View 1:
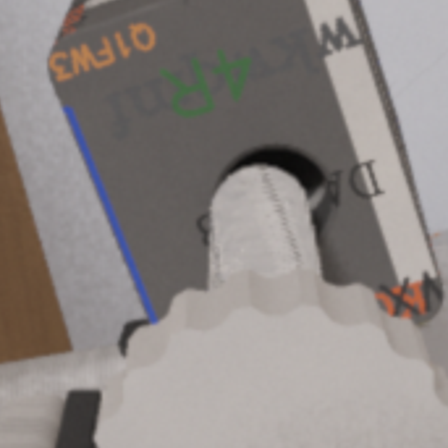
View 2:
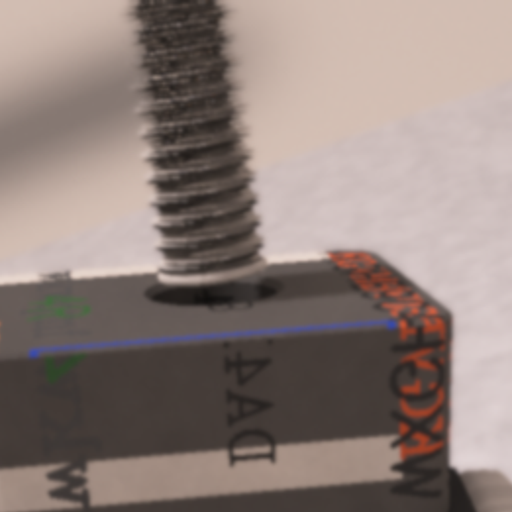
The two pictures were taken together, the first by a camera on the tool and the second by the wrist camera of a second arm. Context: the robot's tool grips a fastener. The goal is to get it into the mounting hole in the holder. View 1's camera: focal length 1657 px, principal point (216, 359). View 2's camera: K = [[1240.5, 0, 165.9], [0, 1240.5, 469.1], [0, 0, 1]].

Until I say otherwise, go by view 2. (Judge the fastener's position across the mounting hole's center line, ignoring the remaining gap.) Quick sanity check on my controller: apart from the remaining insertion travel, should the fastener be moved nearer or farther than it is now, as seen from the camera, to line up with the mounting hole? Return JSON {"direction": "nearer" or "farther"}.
{"direction": "farther"}

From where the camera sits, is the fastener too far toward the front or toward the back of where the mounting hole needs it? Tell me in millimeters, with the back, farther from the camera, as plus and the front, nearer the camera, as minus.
-1.6 mm

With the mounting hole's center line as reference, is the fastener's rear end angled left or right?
Left

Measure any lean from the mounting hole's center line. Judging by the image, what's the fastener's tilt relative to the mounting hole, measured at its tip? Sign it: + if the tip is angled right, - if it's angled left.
5°

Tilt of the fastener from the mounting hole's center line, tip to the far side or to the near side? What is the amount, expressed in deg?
2° to the near side

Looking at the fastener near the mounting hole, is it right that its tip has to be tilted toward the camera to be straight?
No
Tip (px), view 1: (259, 213)
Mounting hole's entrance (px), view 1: (275, 203)
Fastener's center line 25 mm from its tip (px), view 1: (265, 290)
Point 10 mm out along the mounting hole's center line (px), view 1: (276, 240)
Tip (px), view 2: (213, 275)
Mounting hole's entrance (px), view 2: (213, 289)
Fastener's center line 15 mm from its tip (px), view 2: (190, 98)
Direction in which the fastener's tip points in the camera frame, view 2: [0.14, 0.94, 0.32]
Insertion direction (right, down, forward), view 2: [0.06, 0.93, 0.36]
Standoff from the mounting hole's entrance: 1.6 mm
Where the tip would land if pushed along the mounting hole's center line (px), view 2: (214, 293)
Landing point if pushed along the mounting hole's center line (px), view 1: (259, 207)
